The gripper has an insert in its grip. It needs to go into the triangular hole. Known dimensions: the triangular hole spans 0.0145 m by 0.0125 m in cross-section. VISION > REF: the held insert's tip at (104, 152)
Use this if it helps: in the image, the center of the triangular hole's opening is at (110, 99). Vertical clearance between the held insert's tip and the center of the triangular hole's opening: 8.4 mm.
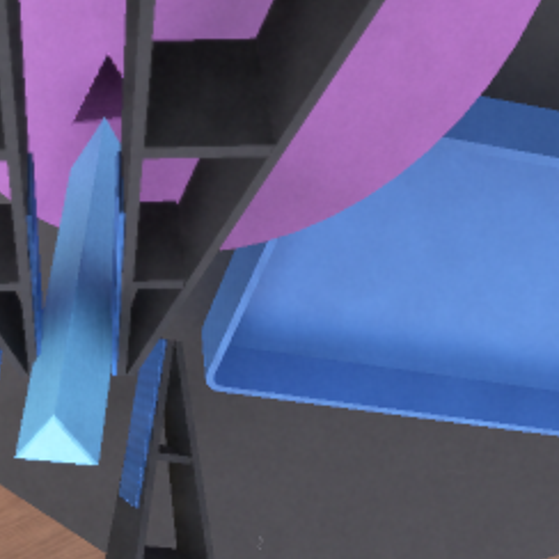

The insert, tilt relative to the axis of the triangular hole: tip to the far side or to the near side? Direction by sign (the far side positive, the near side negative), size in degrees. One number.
-1
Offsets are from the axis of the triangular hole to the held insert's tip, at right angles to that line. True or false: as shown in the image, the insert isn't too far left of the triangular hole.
False
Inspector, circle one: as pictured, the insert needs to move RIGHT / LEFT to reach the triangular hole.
Right
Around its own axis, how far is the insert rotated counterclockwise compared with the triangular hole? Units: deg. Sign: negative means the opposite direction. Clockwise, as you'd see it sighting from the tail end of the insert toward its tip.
-4
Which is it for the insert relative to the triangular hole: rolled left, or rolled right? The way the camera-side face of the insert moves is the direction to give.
Right
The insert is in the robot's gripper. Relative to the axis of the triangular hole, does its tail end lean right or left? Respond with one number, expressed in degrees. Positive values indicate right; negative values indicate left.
-6
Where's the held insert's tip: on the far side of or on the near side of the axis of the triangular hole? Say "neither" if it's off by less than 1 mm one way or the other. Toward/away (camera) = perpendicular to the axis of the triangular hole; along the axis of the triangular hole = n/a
Far side
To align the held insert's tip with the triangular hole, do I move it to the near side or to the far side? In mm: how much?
Near side, 5 mm
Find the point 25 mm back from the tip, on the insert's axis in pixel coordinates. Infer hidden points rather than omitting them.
(89, 242)
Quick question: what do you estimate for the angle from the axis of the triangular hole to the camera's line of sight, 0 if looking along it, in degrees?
32°
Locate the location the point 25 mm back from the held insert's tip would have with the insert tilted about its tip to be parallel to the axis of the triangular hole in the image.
(105, 240)
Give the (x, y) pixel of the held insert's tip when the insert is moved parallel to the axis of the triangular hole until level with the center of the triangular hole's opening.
(104, 125)
